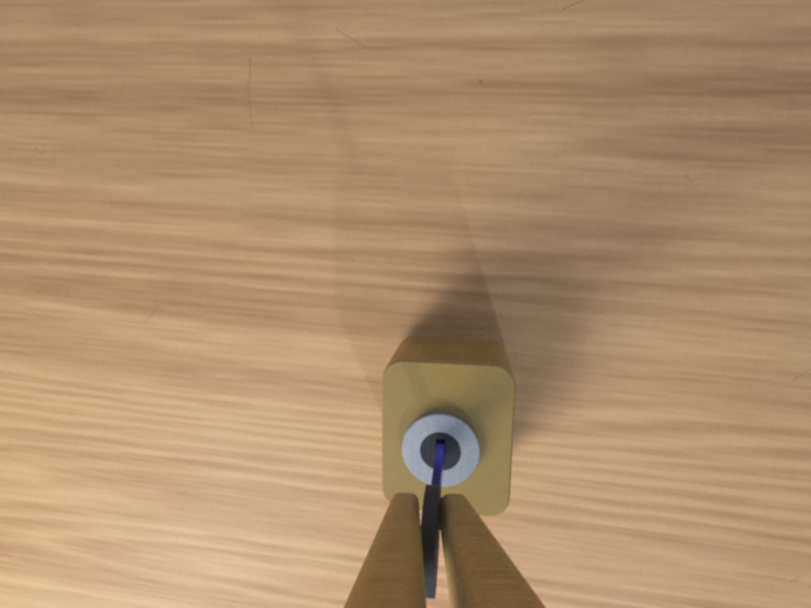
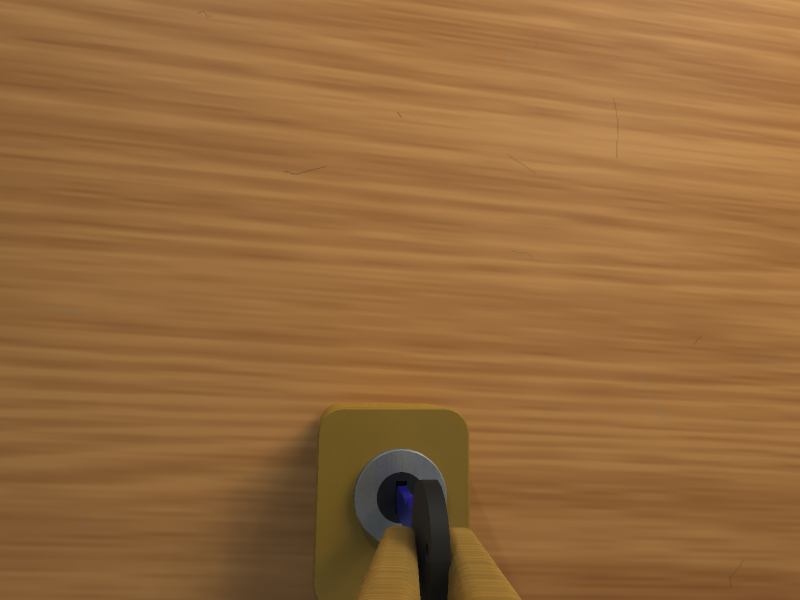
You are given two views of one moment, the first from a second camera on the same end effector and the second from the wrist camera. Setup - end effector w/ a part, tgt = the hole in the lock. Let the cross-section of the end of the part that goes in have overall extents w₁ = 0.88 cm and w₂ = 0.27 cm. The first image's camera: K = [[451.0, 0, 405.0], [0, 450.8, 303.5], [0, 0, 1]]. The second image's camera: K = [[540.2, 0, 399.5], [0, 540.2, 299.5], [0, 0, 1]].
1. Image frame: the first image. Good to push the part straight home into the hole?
Yes. It's lined up and straight, so guide it straight in.
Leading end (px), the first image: (440, 451)
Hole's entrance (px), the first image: (440, 451)
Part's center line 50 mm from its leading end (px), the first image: (429, 548)
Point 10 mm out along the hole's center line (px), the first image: (438, 465)
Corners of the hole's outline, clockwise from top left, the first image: (435, 438), (445, 439), (444, 464), (435, 463)
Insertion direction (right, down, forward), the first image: [0.14, -0.16, 0.98]
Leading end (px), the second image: (400, 498)
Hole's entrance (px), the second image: (401, 497)
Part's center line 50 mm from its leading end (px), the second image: (432, 546)
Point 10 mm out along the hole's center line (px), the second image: (406, 504)
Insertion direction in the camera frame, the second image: [-0.14, 0.15, 0.98]
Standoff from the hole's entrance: 0.2 mm
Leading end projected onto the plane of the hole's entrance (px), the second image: (400, 498)
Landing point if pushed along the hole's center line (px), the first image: (440, 451)
